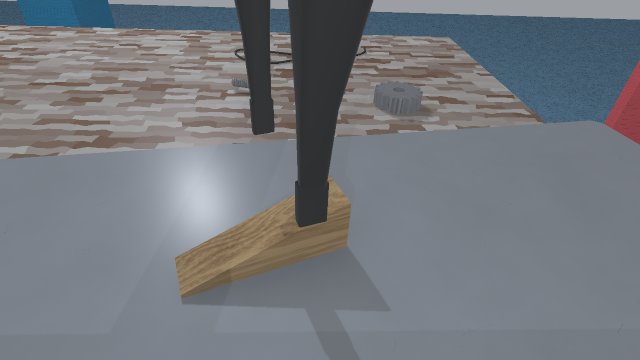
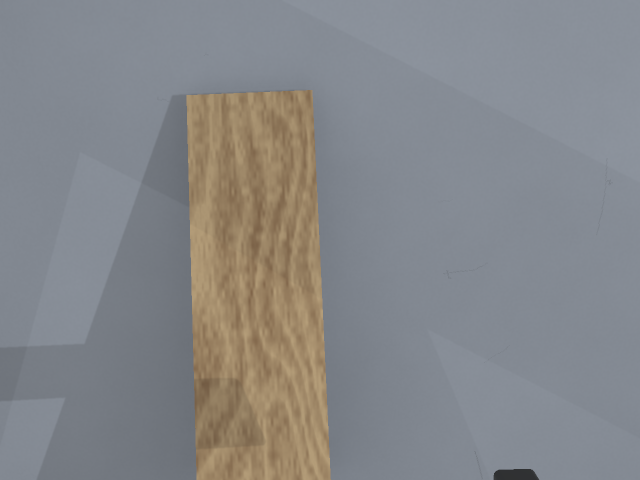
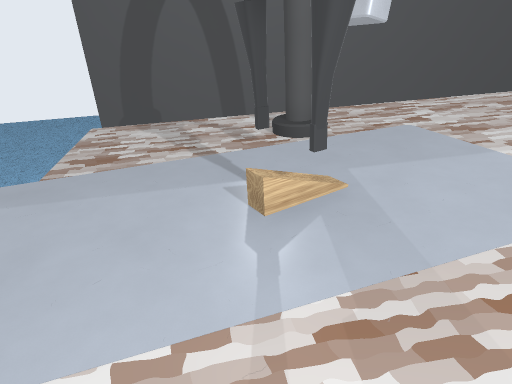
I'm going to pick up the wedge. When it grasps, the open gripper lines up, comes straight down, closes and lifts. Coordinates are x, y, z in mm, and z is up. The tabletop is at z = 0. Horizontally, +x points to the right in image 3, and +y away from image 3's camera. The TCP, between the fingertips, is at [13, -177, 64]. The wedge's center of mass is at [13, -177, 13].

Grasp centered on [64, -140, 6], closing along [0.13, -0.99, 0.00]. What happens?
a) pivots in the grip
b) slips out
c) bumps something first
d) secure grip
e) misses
b
